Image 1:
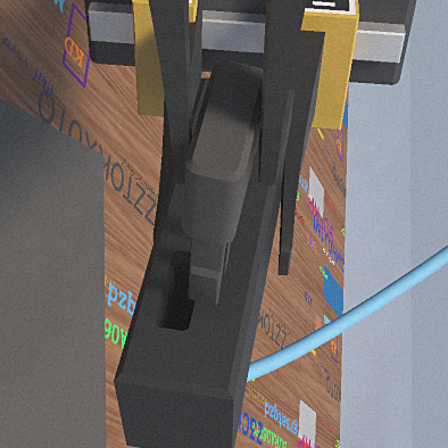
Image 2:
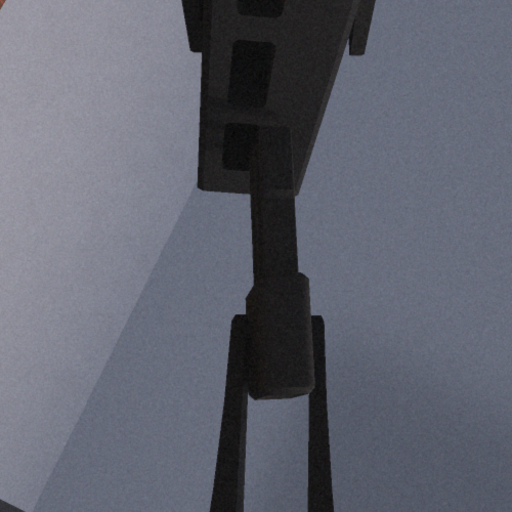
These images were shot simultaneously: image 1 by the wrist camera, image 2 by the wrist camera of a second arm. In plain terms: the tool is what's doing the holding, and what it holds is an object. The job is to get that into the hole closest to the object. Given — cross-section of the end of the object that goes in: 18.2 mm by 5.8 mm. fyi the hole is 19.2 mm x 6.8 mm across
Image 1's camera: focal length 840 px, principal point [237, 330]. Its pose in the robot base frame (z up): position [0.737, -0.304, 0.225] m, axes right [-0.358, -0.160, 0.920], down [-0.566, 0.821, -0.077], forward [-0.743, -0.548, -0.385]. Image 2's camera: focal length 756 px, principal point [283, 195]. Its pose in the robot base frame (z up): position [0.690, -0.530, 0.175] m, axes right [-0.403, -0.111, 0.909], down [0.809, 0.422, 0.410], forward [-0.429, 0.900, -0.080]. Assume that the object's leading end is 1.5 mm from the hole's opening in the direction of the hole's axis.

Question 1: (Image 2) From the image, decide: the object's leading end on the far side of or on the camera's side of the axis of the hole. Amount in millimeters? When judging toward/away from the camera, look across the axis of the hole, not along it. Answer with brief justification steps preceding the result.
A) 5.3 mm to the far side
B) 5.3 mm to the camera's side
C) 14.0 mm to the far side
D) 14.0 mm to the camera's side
Image 2: tip at [269, 143], hole at [240, 148]
Image 1: tip at [211, 266], hole at [180, 289]
Let g be the gap along the axis, d the offset away from image 2's camera, and s the offset to the right in image 2
s ≈ 5.4 mm
In image 2 it looks -1.3 mm out along the axis: 0.88 g + 0.48 d - 0.01 s = -1.3
In image 1 it looks 4.2 mm out along the axis: 0.59 g - 0.79 d - 0.15 s = 4.2
Solving: g = 1.5 mm, d = -5.3 mm
Answer: B
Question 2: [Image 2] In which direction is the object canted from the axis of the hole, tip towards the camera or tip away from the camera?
Towards
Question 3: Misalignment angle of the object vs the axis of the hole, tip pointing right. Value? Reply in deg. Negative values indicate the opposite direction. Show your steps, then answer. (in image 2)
Tip at [269, 143]
30 mm back along its center line: [275, 301]
If it were straight, that would be at [263, 295]
The difference has a component of 13.5 px right
At about 5.73 px/mm, that's 13.5 / 5.73 = 2.4 mm
Its rear end leans asin(2.4 / 30) = 5° that way, so its tip points left
Answer: -5
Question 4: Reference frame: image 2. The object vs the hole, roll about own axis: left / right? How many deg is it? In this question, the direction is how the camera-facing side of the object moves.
2° right
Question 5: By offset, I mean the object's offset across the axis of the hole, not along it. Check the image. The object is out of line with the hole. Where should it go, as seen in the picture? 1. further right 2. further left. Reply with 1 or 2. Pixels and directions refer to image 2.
2
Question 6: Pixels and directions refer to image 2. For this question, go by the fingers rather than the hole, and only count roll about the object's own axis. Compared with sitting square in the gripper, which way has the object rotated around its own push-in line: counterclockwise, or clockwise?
It has rotated clockwise, by 12 degrees.
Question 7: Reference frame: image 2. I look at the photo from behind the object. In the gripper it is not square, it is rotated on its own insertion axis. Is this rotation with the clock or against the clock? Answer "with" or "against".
with
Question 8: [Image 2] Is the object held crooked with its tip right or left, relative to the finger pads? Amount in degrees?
4° left
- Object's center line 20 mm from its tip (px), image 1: [217, 211]
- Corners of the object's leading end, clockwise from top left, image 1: [206, 229], [234, 235], [216, 305], [187, 298]
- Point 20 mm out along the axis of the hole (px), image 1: [176, 222]
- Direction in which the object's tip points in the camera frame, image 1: [-0.08, 0.42, 0.90]
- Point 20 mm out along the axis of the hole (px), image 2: [235, 243]
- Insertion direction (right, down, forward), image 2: [0.02, -0.90, 0.43]
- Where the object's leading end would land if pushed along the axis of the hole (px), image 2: [269, 136]
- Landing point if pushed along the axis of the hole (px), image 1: [211, 271]
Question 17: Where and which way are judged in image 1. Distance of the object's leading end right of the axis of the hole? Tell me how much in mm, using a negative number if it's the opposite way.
6.2
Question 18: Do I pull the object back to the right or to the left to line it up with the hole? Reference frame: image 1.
left
